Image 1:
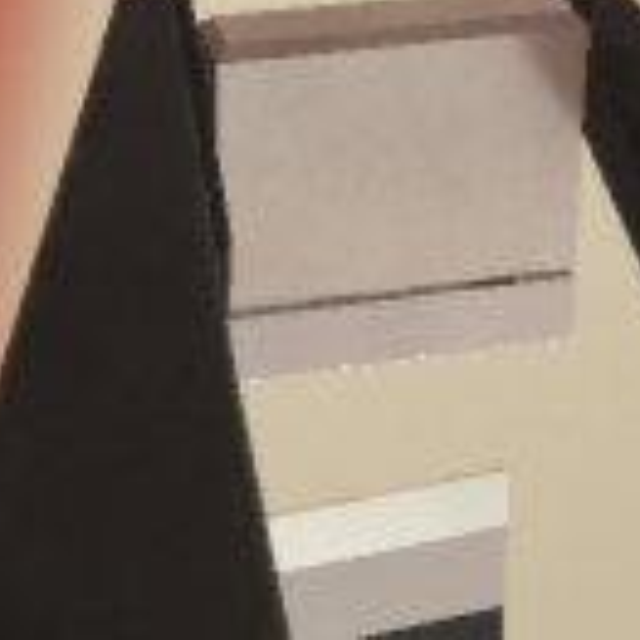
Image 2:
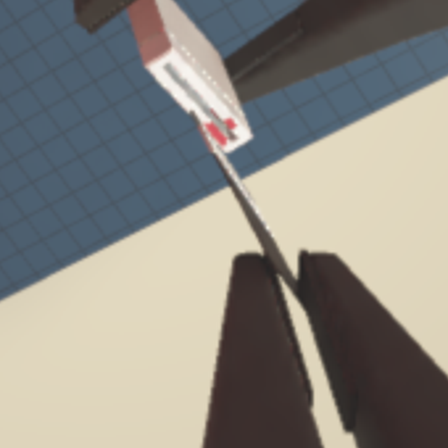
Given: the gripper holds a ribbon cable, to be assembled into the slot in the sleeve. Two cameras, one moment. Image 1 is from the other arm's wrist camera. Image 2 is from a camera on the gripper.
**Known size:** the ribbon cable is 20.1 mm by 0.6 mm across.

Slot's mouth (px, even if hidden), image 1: [382, 340]
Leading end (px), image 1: [375, 494]
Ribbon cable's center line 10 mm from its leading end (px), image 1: [373, 631]
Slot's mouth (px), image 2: [201, 104]
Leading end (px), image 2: [220, 152]
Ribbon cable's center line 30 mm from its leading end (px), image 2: [298, 300]
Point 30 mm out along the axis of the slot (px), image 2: [253, 248]
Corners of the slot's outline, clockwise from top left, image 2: [161, 68], [169, 63], [238, 138], [230, 142]
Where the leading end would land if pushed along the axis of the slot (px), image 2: [202, 102]
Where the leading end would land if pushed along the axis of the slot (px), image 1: [380, 343]
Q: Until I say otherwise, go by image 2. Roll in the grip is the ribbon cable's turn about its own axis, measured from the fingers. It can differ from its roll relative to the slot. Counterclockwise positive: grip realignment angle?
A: -30°
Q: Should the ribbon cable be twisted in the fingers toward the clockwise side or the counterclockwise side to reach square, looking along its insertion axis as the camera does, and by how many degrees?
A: the clockwise side, 30 degrees
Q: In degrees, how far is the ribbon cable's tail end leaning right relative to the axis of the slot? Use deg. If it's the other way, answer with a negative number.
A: 5
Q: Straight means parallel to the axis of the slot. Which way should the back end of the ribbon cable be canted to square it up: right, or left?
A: It should be canted left.
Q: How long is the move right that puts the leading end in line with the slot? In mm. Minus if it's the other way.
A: 0
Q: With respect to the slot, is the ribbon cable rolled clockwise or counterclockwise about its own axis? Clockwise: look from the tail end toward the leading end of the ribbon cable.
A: Clockwise
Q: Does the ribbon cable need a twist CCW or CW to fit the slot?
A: It needs a 7° twist CCW.
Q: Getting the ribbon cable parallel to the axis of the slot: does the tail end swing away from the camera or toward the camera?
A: Away
